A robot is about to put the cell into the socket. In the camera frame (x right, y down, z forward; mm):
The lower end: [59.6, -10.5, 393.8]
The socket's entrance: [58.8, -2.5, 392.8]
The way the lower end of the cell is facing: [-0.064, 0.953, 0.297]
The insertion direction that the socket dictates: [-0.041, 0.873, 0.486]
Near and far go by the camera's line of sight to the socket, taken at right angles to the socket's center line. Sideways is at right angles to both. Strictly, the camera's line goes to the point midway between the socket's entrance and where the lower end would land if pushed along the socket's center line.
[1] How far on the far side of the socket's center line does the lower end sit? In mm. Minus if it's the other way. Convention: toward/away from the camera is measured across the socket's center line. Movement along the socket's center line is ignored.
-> 5
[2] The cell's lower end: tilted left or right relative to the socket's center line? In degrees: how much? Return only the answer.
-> Right, 1°
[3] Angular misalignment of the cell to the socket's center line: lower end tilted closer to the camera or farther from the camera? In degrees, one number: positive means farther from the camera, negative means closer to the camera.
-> -12
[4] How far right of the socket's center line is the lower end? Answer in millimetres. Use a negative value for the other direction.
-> 0
